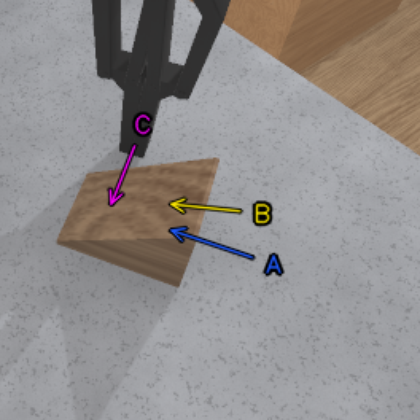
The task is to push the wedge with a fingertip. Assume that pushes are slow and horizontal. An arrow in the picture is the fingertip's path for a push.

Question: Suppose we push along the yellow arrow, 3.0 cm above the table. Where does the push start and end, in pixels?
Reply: From (240, 211) to (171, 204)

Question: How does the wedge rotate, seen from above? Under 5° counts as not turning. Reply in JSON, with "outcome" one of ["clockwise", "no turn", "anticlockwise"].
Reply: {"outcome": "no turn"}
